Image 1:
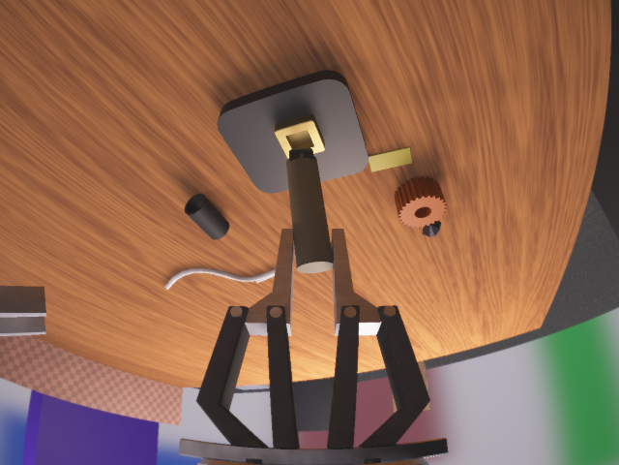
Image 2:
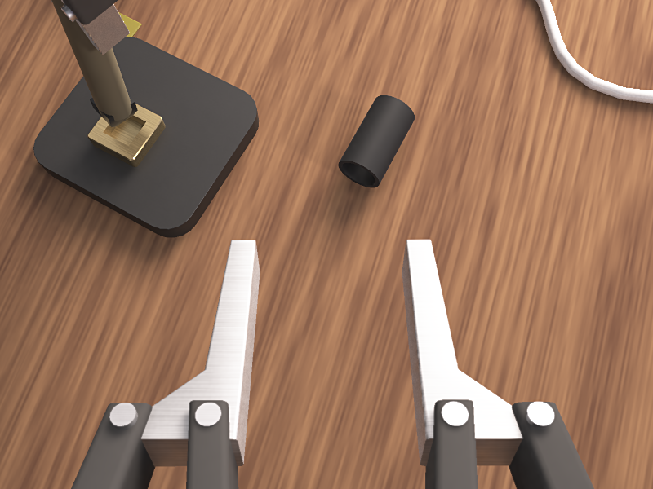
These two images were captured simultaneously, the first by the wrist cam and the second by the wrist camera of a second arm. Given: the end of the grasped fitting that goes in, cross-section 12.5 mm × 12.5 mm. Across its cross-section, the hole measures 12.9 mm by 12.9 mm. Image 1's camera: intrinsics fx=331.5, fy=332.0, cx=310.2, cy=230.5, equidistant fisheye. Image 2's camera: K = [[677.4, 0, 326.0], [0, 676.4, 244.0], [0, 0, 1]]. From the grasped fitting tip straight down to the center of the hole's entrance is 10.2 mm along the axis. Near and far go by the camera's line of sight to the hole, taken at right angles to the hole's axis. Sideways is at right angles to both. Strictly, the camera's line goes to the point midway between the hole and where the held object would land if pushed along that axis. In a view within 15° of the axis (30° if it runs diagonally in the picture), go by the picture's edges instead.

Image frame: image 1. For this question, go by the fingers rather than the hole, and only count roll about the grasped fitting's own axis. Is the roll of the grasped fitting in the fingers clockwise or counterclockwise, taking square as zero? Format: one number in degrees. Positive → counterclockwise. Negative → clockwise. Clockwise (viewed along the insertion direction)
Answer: -1

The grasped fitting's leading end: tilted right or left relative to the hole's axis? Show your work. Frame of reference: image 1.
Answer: Leading end at (300, 153)
50 mm back along its center line: (311, 235)
If it were straight, that would be at (301, 228)
The difference has a component of 10.2 px right
At about 2.24 px/mm, that's 10.2 / 2.24 = 4.6 mm
Its back end leans asin(4.6 / 50) = 5° that way, so its leading end points left
Final answer: Left

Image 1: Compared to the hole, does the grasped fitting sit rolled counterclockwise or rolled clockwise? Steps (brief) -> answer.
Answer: Across its leading end, its midline runs from (292, 154) to (308, 152)
Matched to the hole, that would run from (292, 155) to (308, 150)
So it's rolled about 18° clockwise
Final answer: Clockwise

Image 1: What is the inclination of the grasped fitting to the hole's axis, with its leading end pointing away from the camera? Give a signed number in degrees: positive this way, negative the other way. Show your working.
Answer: Leading end at (300, 153)
50 mm back along its center line: (311, 235)
If it were straight, that would be at (301, 228)
The difference has a component of 7.7 px away from the camera
At about 1.3 px/mm, that's 7.7 / 1.3 = 5.9 mm
Its back end leans asin(5.9 / 50) = 7° that way, so its leading end points towards the camera
Final answer: -7

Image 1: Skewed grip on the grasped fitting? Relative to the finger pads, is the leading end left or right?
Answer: Left
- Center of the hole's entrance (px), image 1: (300, 141)
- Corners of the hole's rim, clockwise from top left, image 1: (285, 136), (307, 129), (314, 146), (293, 152)
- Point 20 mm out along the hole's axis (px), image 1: (300, 165)
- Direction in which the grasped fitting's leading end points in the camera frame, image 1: [-0.11, -0.87, 0.48]
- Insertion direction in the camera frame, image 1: [-0.03, -0.81, 0.58]
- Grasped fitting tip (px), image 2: (117, 114)
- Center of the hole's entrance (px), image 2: (124, 127)
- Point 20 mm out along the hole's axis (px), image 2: (110, 102)
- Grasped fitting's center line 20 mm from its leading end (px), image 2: (104, 81)
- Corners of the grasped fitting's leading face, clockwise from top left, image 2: (102, 113), (120, 102), (133, 115), (114, 127)
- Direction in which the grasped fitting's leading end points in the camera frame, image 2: [-0.04, 0.45, 0.89]
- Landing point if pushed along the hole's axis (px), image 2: (124, 126)
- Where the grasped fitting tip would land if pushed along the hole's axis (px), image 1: (300, 141)

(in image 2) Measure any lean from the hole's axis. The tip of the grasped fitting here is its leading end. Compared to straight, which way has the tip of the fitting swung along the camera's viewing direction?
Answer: Toward the camera

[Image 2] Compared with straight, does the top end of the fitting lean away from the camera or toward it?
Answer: away
